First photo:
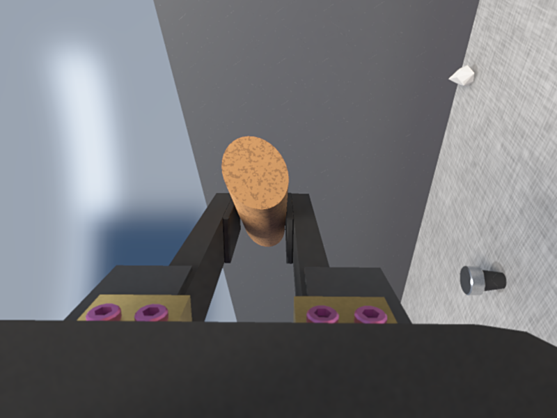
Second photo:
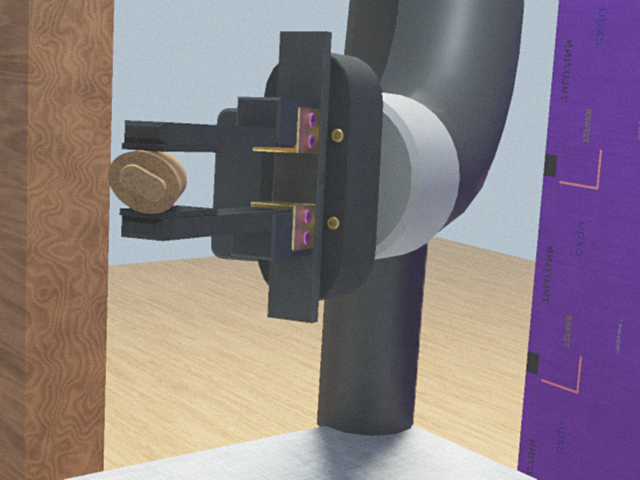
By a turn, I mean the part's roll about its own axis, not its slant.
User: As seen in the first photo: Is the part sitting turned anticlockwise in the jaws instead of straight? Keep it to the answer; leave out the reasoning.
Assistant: Yes

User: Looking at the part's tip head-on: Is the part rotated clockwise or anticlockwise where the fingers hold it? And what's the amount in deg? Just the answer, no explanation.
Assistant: Clockwise, 27.5°

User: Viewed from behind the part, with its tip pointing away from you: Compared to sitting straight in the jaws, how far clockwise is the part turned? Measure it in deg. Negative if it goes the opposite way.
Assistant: -27.5
